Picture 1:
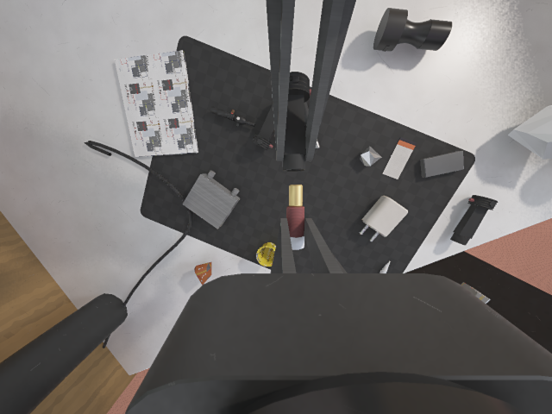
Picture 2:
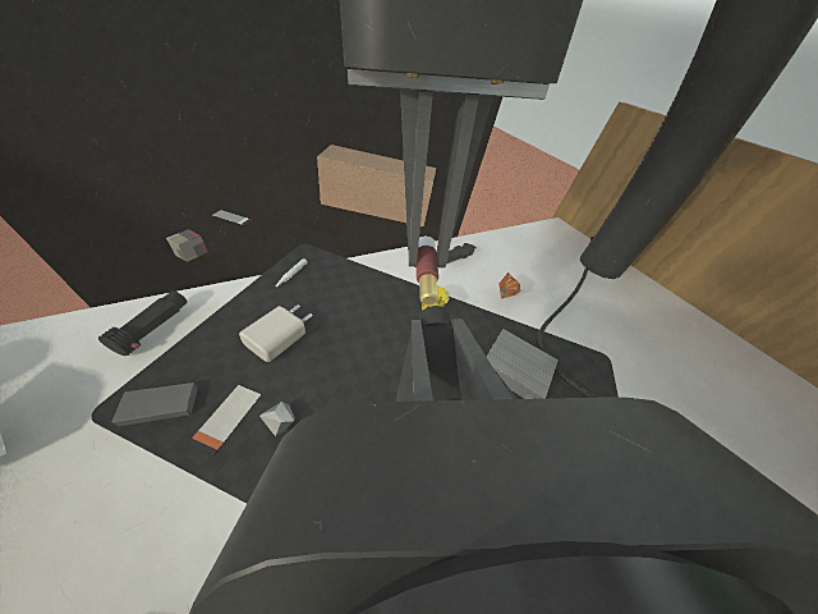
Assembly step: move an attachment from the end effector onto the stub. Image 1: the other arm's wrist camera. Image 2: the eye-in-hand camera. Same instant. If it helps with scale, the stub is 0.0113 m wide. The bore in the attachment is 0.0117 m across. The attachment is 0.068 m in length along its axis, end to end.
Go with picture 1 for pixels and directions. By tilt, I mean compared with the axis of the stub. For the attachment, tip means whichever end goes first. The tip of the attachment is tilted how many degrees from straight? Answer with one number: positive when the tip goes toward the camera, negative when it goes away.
+2°
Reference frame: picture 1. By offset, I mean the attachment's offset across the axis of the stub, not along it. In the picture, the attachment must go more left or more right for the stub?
More right
